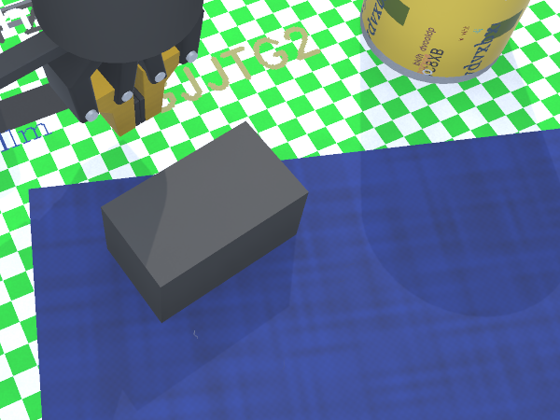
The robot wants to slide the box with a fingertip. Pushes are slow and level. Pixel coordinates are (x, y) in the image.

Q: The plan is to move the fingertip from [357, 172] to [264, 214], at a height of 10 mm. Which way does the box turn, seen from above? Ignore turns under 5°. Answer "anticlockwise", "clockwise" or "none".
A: none
